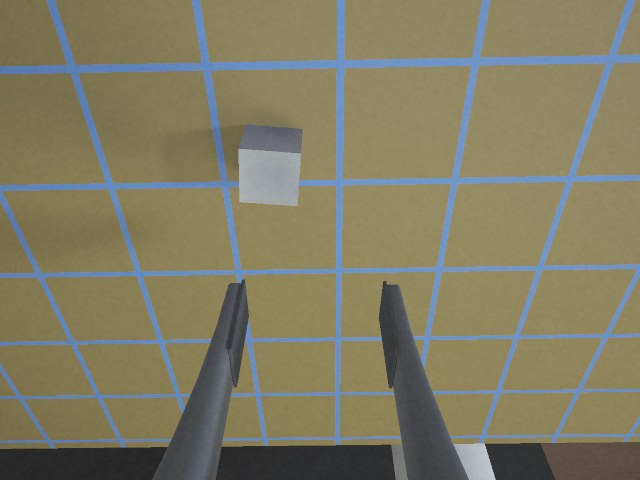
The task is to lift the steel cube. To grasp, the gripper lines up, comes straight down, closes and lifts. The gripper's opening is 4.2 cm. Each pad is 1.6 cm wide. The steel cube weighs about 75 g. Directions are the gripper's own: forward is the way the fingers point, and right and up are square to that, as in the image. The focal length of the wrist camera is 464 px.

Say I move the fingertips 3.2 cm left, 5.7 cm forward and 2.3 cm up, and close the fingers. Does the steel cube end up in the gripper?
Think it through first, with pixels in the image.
Open fingertips: (177, 150) and (286, 152)
Their height above the table: 0.3 cm
Way in: a finger hits the steel cube at (285, 154).
Answer: No
